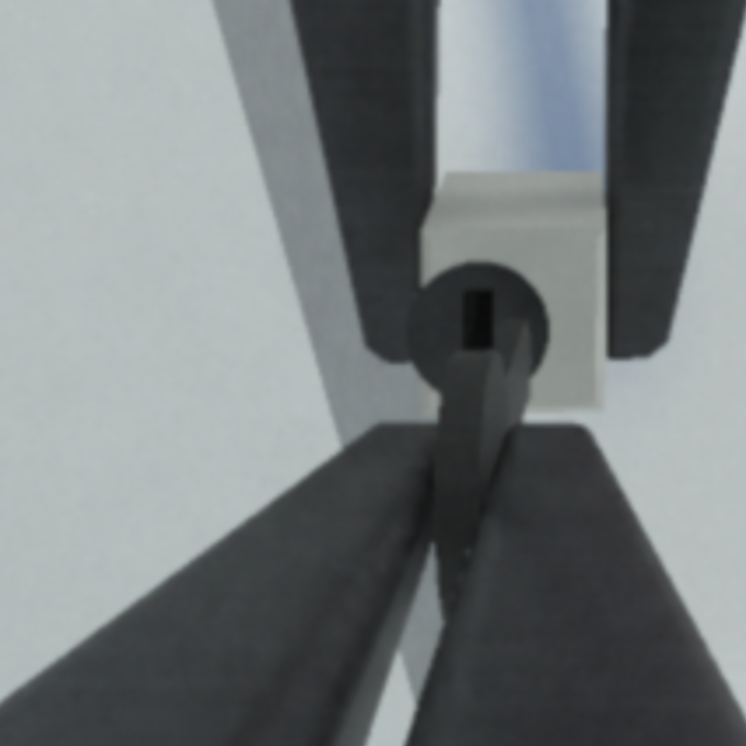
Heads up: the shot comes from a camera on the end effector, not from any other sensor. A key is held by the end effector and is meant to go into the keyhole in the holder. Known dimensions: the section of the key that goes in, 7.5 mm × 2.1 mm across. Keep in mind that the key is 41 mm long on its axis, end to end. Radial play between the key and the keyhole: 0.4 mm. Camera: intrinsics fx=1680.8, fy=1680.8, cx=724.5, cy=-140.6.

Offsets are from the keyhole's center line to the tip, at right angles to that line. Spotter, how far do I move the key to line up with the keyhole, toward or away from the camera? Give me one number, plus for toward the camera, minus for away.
-0.6 mm
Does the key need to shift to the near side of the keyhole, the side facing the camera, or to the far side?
far
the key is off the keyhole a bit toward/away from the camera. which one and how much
toward, 0.6 mm
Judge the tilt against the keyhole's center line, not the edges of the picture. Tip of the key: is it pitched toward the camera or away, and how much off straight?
Toward, 1.9°
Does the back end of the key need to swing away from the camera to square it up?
No
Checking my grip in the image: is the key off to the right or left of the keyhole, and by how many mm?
Right, 4.0 mm
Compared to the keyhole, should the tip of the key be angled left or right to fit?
Left.
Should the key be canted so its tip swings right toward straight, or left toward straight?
Left
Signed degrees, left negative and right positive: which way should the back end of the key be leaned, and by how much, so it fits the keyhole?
+3.7°
